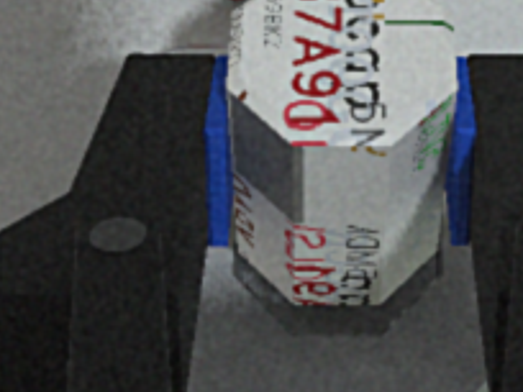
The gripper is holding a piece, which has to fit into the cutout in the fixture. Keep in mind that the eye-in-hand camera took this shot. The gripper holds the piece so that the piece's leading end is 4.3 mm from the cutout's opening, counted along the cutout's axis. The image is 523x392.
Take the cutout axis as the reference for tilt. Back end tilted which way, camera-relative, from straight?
Away from the camera.

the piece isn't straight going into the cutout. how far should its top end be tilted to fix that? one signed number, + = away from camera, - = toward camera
-14°
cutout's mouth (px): (339, 231)
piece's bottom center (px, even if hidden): (338, 220)
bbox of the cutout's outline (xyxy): [237, 135, 439, 332]
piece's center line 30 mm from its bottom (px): (342, 65)
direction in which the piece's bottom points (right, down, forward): [-0.08, 0.67, 0.74]
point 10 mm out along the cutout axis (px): (339, 205)
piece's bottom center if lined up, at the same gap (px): (339, 220)
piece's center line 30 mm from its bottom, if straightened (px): (338, 130)
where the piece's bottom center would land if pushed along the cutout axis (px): (338, 231)
